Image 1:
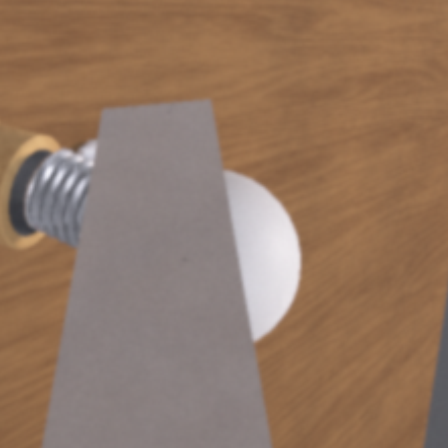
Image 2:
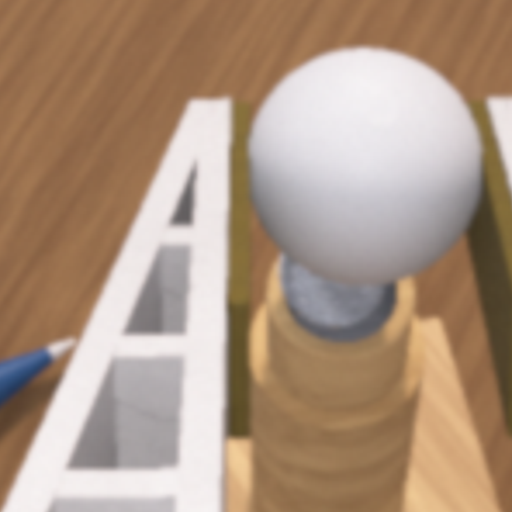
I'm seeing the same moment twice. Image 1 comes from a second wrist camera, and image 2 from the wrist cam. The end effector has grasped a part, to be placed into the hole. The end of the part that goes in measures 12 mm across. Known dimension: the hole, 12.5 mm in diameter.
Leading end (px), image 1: [49, 188]
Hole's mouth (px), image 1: [35, 192]
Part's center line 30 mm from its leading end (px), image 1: [237, 271]
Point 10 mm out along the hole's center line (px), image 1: [95, 209]
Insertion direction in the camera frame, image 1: [-0.86, -0.15, 0.48]
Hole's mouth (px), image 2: [341, 291]
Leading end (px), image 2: [331, 277]
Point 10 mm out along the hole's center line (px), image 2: [344, 244]
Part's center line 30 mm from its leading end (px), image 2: [370, 146]
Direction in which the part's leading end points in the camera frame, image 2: [-0.09, 0.53, 0.84]
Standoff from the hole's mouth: 2.4 mm
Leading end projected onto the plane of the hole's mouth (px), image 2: [330, 288]
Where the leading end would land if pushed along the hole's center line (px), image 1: [35, 184]
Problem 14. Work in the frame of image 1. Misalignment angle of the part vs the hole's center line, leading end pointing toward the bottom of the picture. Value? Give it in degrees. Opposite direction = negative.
-7
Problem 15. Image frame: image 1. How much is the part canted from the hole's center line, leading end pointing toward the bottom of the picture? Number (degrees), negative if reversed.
-7
